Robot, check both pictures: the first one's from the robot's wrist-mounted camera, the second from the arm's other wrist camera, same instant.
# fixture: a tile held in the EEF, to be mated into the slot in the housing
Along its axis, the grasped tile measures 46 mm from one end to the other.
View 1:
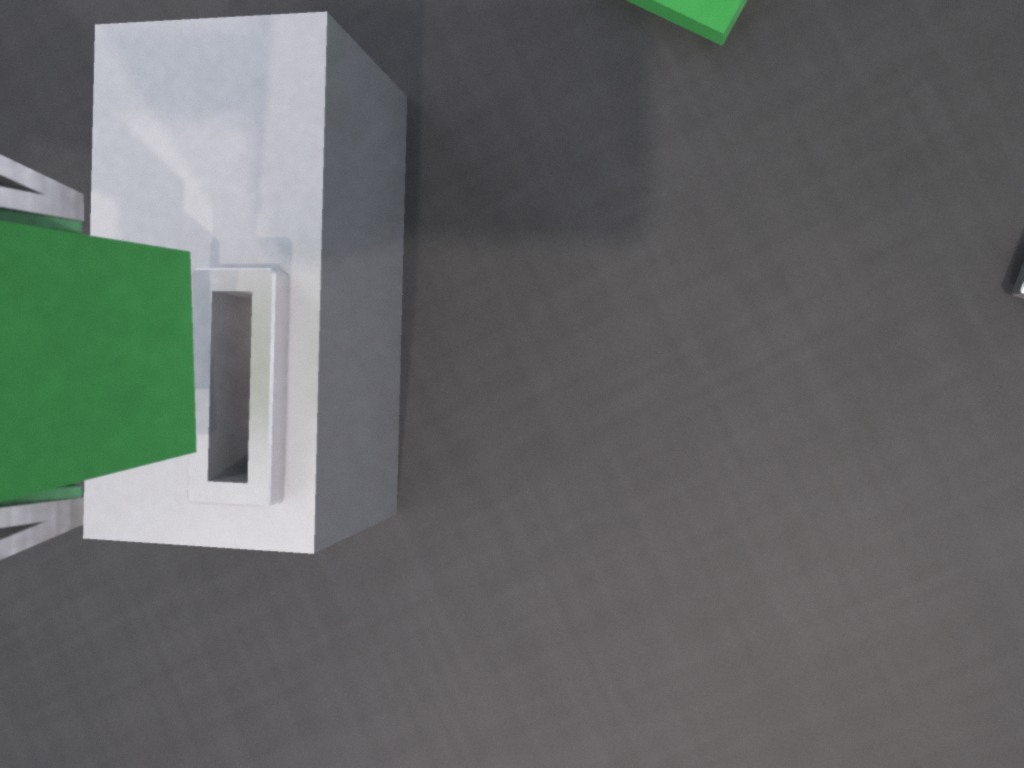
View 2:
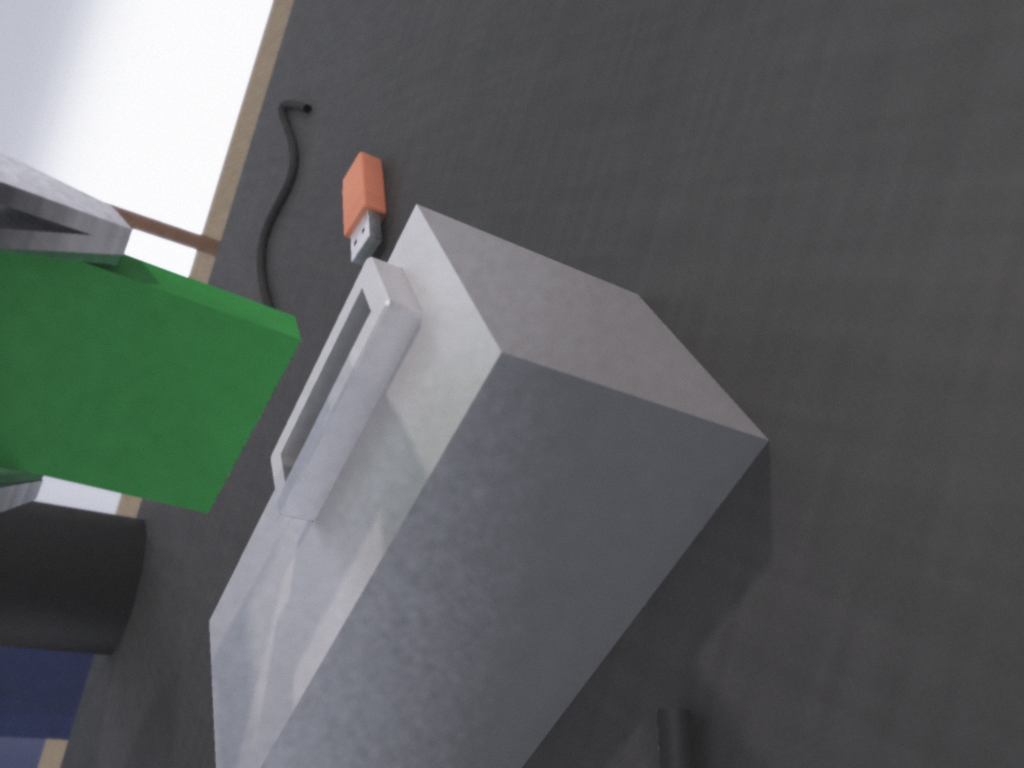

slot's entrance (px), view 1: [229, 386]
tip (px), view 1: [174, 352]
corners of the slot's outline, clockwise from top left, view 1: [212, 290], [252, 291], [247, 483], [207, 481]
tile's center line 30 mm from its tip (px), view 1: [31, 359]
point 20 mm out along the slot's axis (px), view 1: [157, 387]
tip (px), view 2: [251, 417]
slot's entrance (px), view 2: [322, 387]
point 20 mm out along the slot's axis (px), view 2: [183, 349]
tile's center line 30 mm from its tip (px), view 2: [15, 347]
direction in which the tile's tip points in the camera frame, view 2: [0.80, 0.30, 0.52]
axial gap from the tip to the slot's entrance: 9.0 mm
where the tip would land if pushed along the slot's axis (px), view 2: [312, 431]
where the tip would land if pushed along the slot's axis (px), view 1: [206, 354]

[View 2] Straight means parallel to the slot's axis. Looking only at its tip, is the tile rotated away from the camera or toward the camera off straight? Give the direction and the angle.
Away from the camera, 1.8°

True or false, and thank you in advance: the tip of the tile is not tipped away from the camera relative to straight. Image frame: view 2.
False

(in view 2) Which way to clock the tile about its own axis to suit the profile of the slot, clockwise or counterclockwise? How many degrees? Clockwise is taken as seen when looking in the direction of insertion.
clockwise, 1.5°

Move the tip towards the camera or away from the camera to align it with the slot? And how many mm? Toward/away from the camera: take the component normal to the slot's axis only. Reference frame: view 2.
away, 1.0 mm

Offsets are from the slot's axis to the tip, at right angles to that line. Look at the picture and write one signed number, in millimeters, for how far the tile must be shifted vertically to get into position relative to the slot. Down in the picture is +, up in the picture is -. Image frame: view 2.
-6.6 mm

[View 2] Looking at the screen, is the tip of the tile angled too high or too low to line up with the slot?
Too low

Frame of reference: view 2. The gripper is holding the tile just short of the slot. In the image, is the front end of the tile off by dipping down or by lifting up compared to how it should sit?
down

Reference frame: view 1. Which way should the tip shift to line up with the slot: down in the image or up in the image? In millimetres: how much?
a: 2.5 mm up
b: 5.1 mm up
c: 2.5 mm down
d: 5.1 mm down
d

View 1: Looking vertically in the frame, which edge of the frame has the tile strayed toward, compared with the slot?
The top edge
